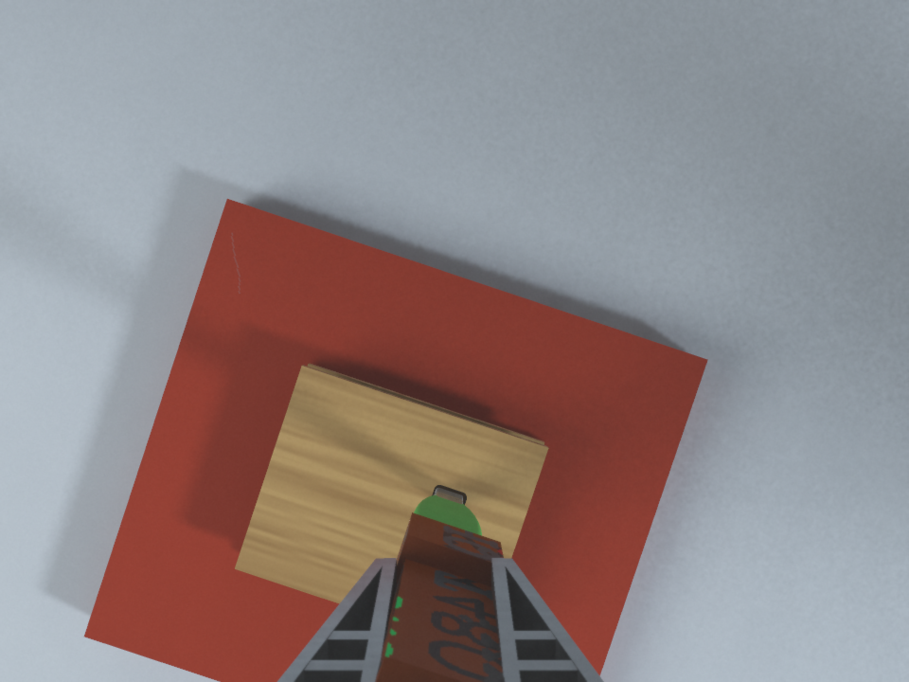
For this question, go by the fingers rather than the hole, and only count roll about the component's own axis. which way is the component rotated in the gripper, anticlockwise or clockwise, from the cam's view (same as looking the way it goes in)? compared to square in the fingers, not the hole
clockwise
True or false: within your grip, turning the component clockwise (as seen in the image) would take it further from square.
True
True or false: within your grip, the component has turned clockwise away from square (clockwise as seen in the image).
True
